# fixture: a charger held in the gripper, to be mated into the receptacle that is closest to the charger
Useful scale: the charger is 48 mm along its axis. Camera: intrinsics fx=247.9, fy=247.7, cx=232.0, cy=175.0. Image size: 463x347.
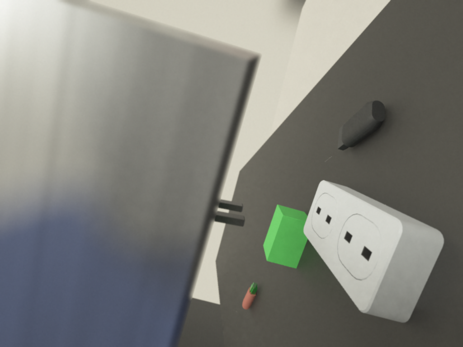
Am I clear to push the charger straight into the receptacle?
Not yet. Swing the charger's rear end 4.6° toward the top of the picture, pivoting on its tip. Then guide it straight in.
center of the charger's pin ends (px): (243, 214)
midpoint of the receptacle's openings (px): (356, 244)
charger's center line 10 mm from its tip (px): (226, 210)
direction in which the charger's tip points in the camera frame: [0.98, 0.19, 0.04]
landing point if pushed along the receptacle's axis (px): (356, 244)
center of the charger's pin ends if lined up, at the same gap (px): (243, 214)
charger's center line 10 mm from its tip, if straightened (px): (226, 209)
